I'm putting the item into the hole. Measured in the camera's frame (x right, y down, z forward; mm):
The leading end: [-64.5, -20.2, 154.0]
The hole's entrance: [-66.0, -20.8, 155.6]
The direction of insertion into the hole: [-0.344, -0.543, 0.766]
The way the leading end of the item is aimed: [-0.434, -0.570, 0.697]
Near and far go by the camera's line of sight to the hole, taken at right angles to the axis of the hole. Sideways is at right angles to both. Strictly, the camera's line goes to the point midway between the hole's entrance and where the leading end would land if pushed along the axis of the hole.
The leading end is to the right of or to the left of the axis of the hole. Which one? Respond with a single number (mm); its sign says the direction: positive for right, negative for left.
0.7
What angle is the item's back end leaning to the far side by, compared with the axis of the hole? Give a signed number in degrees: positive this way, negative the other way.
2
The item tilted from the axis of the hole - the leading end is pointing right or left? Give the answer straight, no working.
Left
